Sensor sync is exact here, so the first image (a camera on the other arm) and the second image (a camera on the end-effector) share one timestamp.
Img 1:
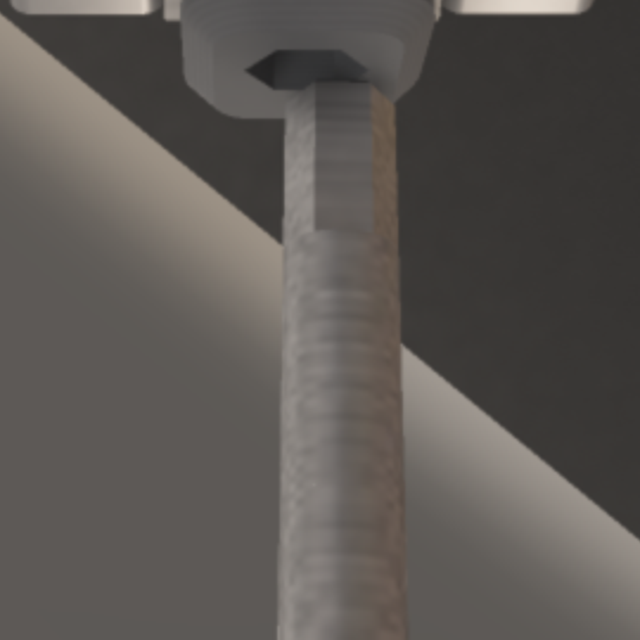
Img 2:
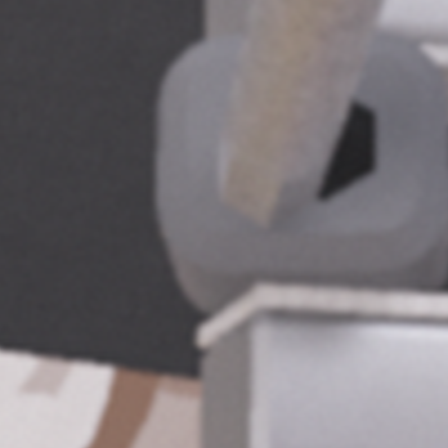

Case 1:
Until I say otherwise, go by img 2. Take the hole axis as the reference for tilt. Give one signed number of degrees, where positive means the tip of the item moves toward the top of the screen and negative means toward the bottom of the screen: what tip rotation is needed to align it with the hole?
2
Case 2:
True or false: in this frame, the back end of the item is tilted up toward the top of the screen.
True
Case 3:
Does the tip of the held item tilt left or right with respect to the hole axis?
left
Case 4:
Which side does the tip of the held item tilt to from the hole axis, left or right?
left
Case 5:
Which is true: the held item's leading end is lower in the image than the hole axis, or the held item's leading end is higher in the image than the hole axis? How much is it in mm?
lower, 2.2 mm
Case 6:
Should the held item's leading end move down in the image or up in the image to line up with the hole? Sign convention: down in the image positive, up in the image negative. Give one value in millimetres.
-2.2
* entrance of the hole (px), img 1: (306, 70)
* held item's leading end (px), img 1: (340, 99)
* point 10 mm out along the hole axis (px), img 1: (310, 235)
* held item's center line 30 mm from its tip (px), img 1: (343, 619)
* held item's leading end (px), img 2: (266, 175)
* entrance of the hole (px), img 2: (323, 141)
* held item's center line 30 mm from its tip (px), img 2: (315, 10)
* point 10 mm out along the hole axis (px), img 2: (317, 96)
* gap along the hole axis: 0.5 mm
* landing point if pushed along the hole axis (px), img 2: (267, 178)
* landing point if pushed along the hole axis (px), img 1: (339, 91)
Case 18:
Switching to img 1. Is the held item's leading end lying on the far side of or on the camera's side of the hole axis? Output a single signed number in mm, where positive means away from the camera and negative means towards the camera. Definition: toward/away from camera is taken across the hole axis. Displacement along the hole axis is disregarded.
3.6
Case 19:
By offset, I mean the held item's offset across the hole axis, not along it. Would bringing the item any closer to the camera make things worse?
No
